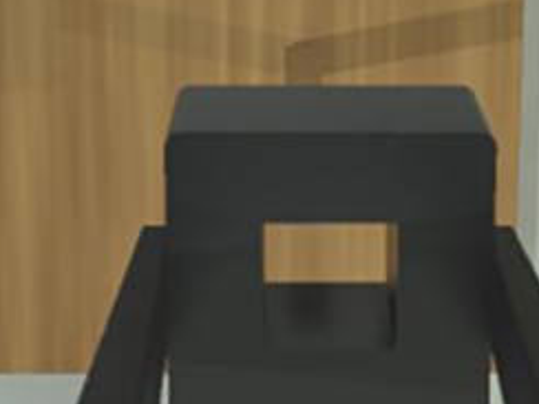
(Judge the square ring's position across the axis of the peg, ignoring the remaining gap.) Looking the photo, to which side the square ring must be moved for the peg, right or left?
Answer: Left
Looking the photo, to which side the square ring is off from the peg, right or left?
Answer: Right
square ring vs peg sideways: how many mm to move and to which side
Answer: 2.0 mm, left
